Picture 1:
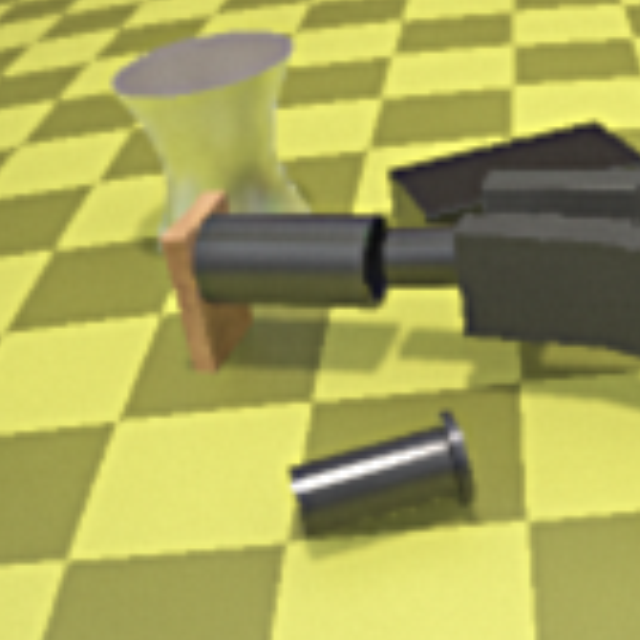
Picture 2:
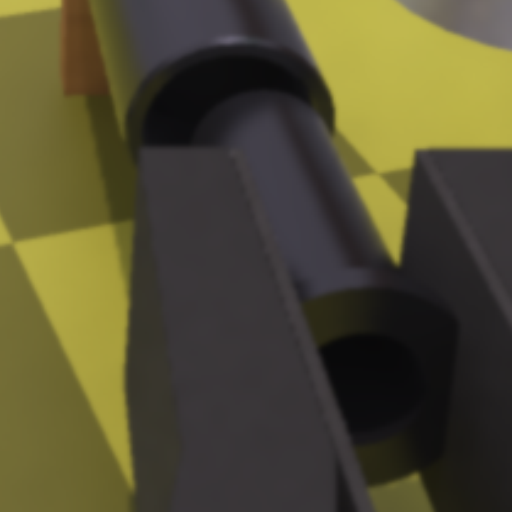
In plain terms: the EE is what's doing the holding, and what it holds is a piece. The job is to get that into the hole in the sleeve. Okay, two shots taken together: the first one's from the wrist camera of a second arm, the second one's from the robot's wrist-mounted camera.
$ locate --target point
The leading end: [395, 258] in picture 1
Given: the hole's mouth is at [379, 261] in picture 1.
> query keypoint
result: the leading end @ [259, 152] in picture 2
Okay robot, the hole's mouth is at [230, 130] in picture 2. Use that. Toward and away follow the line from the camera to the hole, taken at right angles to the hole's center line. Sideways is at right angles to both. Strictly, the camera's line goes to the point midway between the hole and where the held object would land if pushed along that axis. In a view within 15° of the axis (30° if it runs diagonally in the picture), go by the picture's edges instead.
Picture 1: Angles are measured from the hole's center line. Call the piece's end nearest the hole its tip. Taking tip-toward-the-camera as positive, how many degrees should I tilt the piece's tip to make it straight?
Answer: 2 degrees

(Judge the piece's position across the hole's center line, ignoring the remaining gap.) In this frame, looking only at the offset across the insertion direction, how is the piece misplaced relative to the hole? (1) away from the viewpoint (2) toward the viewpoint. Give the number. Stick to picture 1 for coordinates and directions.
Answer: 1

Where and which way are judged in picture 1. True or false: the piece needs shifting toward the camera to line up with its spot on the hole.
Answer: True

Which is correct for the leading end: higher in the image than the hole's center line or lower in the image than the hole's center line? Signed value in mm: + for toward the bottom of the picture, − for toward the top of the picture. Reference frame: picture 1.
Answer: -1

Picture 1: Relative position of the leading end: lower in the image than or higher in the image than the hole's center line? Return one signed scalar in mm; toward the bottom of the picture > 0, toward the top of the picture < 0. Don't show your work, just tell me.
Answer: -1

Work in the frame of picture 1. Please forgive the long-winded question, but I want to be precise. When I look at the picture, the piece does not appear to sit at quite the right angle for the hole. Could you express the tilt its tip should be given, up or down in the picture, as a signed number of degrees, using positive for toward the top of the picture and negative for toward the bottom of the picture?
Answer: +3°
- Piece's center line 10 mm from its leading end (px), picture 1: [442, 257]
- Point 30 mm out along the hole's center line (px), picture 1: [523, 265]
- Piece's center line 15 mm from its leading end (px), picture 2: [304, 259]
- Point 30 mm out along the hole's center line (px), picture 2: [322, 384]
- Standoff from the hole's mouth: 3 mm
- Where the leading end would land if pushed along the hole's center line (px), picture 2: [252, 133]
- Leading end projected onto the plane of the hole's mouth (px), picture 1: [382, 258]
